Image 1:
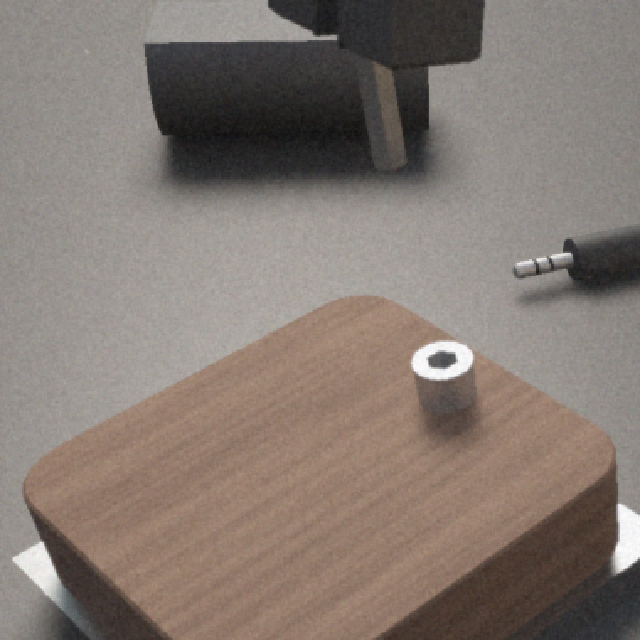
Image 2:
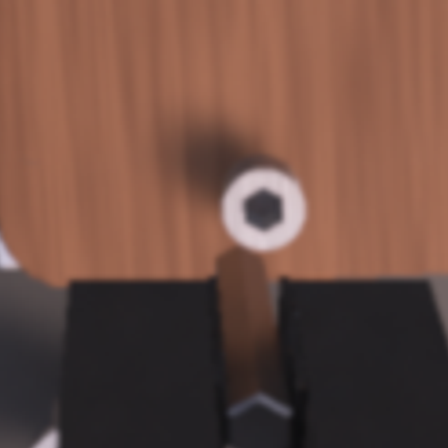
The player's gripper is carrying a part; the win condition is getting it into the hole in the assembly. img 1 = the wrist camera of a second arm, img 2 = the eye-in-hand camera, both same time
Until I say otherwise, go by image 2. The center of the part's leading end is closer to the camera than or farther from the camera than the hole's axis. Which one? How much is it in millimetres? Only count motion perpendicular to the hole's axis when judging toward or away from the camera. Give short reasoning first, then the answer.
Image 2: tip at [239, 269], hole at [263, 210]
Image 1: tip at [390, 163], hole at [442, 359]
Let g be the gap along the axis, d the offset away from image 2's camera, and s the offset to the right in image 2
s ≈ -3.3 mm
In image 2 it looks 5.0 mm out along the axis: 0.29 g + 0.96 d + 0.03 s = 5.0
In image 1 it looks 27.8 mm out along the axis: 0.8 g + 0.38 d + 0.46 s = 27.8
Solving: g = 39.8 mm, d = -6.7 mm
Answer: 6.7 mm closer

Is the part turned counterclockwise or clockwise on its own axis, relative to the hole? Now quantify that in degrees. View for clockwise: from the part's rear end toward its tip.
3° clockwise
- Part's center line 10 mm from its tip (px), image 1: [378, 96]
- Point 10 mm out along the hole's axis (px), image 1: [434, 309]
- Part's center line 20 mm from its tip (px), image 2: [249, 352]
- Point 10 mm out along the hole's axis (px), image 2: [267, 236]
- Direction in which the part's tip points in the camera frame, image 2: [0.03, -0.13, 0.99]
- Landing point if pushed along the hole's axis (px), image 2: [229, 157]
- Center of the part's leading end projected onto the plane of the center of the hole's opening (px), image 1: [426, 388]

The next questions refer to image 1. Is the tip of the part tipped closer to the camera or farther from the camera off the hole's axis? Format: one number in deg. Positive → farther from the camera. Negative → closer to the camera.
0
